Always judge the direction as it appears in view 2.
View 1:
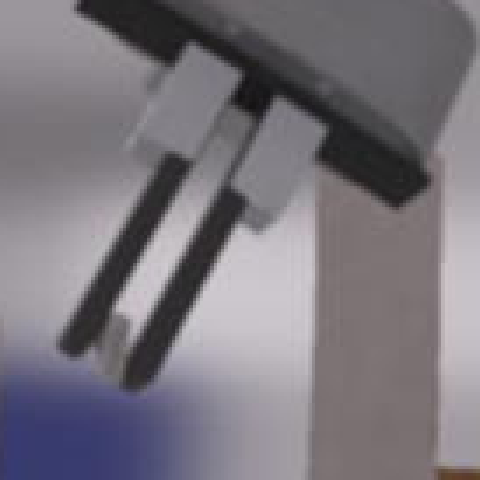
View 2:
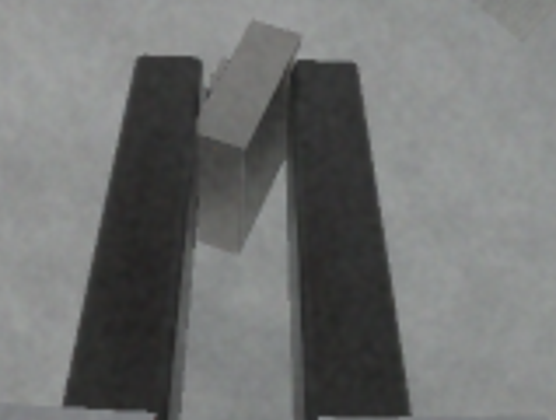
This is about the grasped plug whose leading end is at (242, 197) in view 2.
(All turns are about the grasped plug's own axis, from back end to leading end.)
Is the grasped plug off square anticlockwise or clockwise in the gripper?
Clockwise
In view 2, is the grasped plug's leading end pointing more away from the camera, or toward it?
Away
